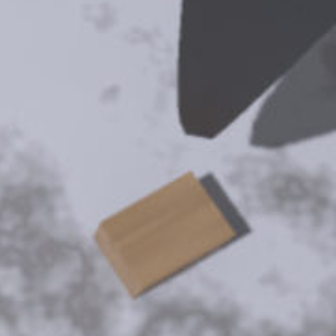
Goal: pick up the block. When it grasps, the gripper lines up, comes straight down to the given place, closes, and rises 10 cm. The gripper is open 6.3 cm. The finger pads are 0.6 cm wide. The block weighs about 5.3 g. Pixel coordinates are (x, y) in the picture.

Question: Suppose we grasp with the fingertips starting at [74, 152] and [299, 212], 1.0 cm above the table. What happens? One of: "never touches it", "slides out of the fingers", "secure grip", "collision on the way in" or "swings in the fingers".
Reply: slides out of the fingers
